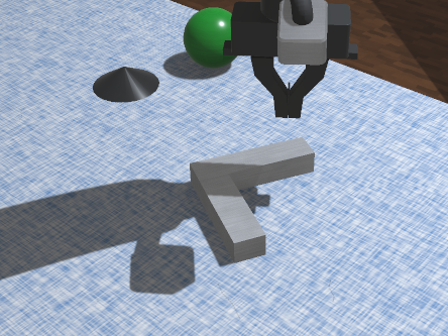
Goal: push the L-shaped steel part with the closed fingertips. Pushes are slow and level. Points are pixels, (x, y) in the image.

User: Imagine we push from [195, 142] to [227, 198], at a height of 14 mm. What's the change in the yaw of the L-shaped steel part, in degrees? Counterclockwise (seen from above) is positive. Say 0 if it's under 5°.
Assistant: 30
